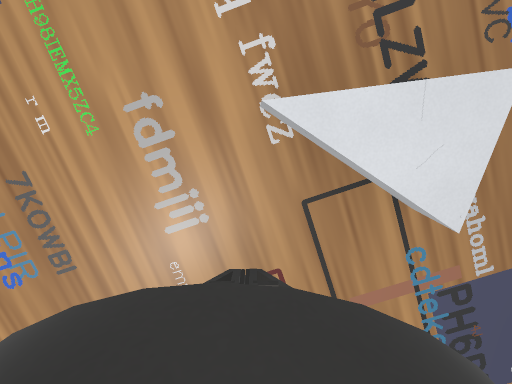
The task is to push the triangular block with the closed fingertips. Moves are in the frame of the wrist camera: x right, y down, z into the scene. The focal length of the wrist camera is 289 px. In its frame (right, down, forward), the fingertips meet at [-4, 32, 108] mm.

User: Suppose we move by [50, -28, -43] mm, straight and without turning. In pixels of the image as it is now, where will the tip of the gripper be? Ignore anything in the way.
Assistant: [462, 211]

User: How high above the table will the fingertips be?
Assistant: 42 mm

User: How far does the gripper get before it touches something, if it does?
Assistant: All the way

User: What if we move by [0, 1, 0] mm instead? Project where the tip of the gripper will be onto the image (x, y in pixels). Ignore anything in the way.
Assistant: [245, 280]
